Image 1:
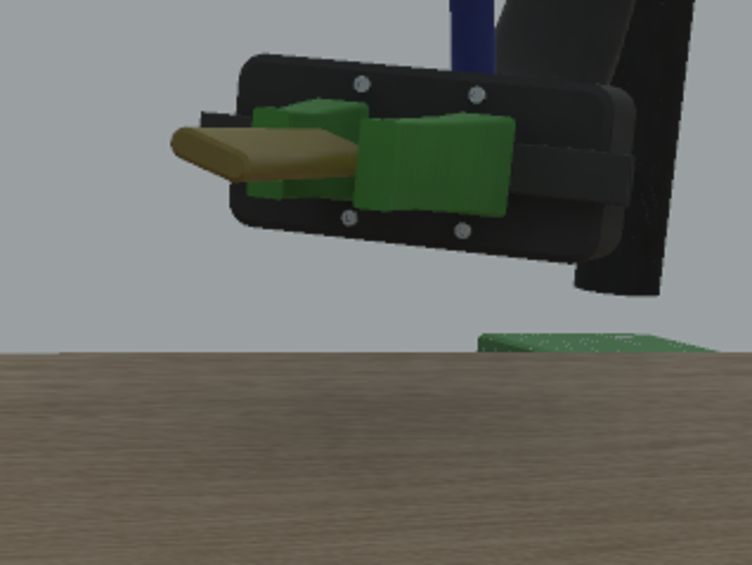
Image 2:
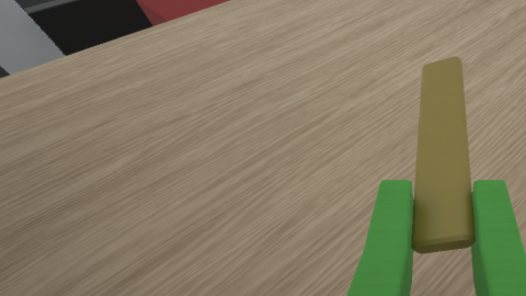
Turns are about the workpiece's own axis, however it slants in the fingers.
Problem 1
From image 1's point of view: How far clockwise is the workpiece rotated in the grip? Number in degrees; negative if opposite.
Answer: +17
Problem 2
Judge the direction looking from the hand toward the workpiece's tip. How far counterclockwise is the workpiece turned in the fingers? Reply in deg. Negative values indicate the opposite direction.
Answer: +17
